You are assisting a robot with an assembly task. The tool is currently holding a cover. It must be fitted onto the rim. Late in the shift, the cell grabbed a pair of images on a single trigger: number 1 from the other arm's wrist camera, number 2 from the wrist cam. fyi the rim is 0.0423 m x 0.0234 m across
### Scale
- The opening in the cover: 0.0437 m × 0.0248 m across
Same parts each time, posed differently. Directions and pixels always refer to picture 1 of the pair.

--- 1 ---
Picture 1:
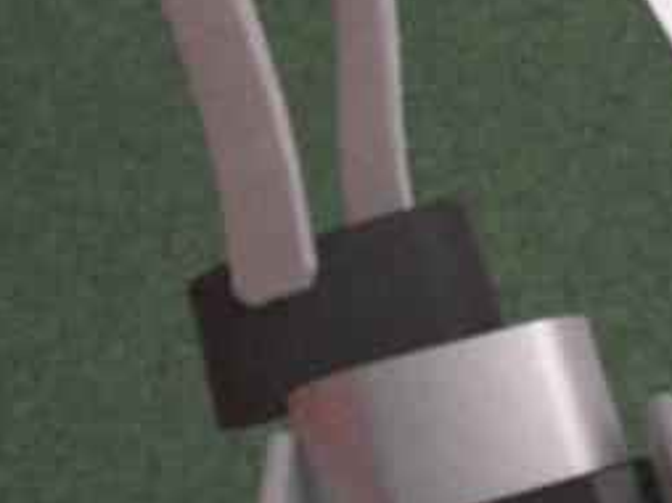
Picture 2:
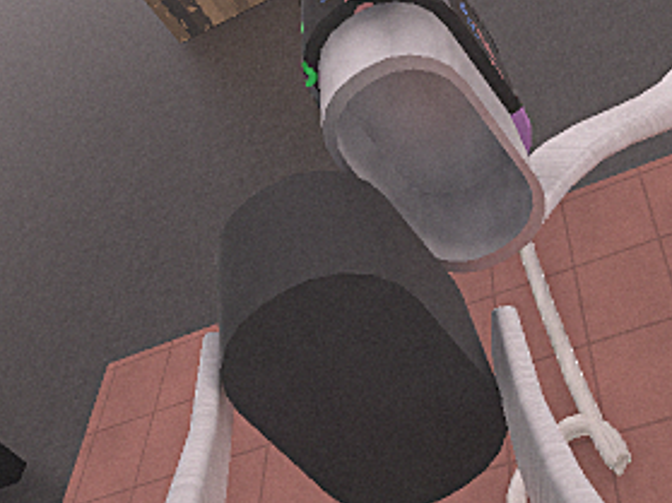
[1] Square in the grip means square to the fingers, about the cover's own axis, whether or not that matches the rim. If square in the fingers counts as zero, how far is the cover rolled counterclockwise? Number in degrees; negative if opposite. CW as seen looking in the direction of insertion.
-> 29
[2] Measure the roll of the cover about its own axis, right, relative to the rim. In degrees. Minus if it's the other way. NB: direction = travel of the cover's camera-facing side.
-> -1
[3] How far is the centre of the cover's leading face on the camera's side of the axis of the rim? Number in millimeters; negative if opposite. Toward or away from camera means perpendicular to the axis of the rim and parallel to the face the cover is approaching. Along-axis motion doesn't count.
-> -22
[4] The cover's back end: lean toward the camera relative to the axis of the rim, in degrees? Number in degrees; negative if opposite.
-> 5
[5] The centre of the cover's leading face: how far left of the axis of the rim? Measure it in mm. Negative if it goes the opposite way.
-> 11

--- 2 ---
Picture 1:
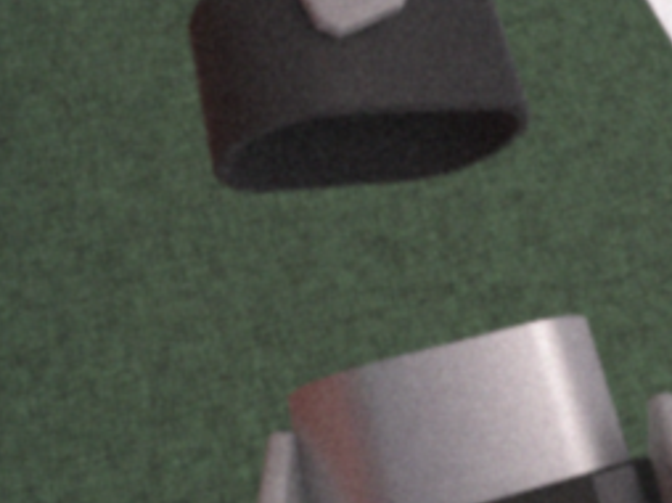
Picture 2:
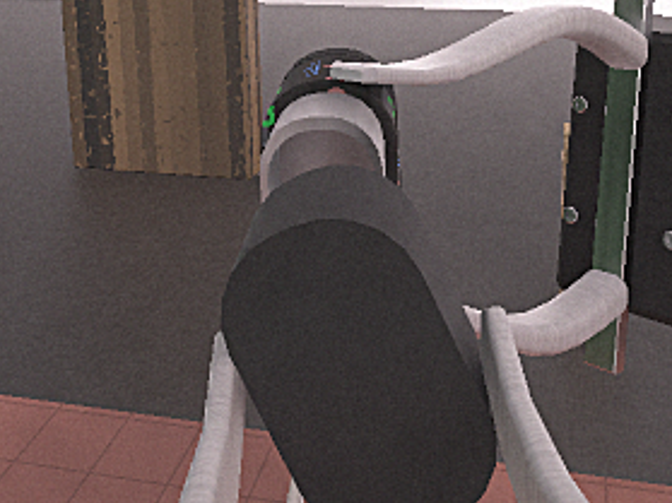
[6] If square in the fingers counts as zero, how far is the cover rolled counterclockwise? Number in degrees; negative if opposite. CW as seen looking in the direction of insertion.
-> 21
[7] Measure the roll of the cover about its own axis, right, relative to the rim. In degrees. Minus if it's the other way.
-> 22
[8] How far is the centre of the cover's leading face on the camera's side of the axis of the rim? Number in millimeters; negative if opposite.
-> 9
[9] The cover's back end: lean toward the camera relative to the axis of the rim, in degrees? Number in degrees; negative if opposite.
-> 0
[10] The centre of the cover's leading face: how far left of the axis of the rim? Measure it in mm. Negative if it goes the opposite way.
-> 1

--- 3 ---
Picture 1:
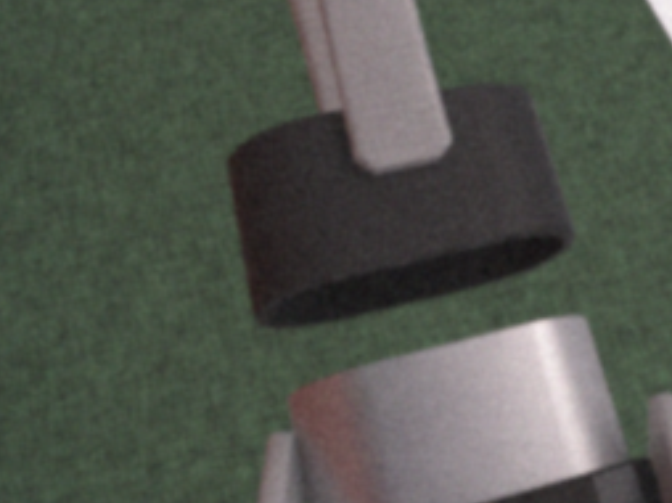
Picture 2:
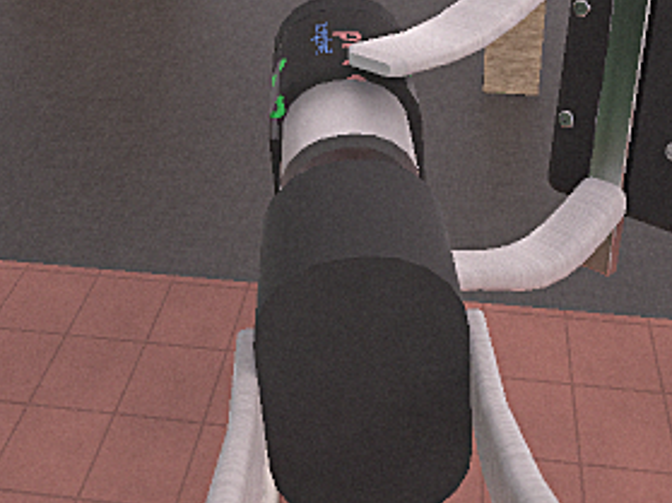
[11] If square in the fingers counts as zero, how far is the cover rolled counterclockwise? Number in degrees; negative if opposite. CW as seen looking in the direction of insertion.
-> 0
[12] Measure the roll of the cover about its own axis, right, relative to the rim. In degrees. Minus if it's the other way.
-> 0
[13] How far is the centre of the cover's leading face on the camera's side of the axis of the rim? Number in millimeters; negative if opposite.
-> 0
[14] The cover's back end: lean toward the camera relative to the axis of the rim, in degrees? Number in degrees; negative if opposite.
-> 0
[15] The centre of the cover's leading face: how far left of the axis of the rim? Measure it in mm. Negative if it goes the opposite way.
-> 0

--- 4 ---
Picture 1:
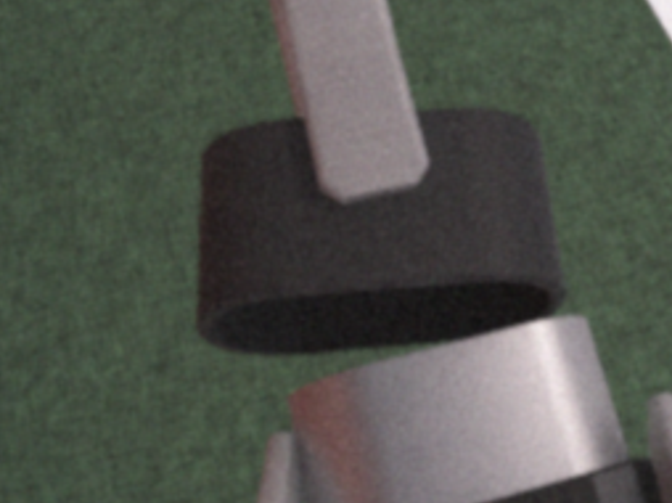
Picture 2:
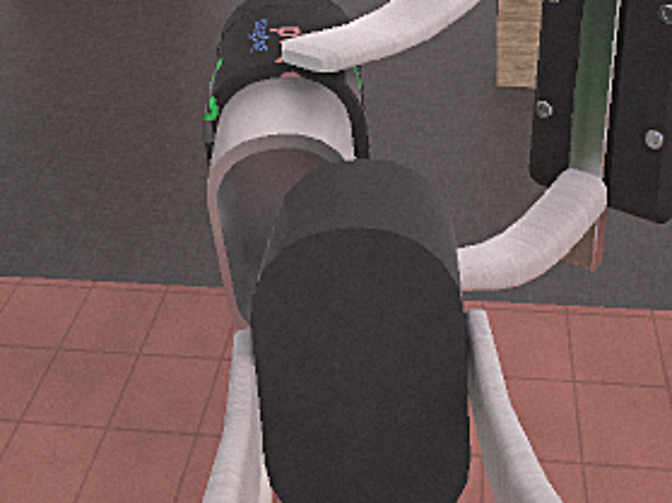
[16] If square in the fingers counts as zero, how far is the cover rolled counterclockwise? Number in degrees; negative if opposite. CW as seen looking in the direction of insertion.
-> 0
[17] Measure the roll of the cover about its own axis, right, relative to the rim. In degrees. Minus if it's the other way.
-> -3
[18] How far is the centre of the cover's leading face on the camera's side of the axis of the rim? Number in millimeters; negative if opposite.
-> 12
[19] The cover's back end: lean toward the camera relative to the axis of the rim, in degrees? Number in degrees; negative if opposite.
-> -6
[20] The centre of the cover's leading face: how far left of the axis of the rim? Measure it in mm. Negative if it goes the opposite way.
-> 6

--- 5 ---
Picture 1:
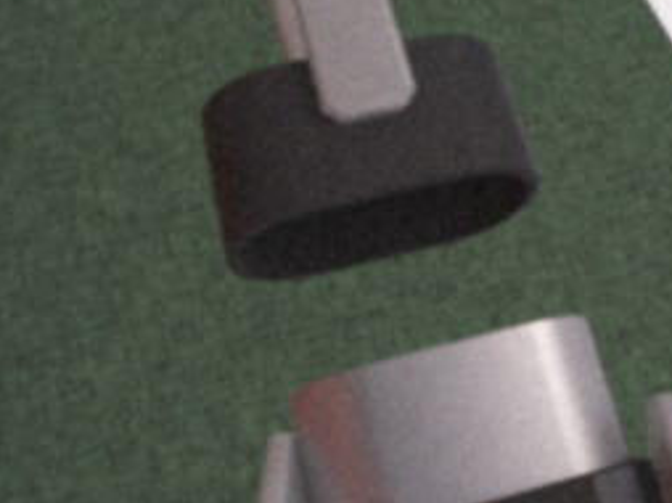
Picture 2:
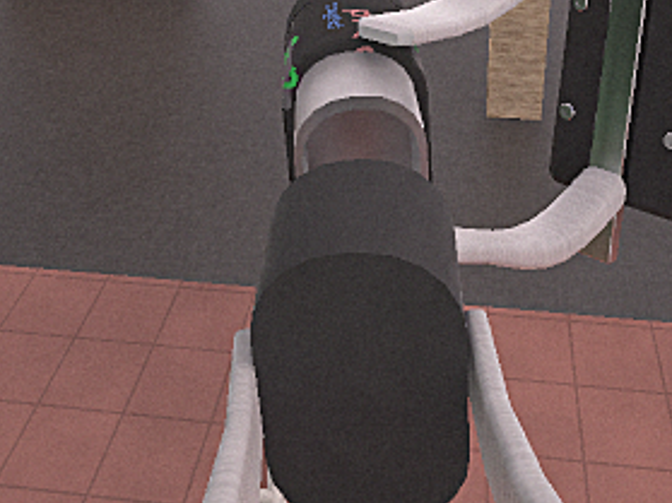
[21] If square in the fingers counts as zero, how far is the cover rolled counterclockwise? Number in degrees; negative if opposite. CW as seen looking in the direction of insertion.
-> 0
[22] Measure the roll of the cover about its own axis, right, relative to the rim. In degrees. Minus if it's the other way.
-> 0
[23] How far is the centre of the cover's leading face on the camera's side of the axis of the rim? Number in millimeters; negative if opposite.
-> -1
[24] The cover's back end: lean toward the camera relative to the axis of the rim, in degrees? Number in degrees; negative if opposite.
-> -5
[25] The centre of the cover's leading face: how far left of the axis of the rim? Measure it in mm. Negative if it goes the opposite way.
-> 3
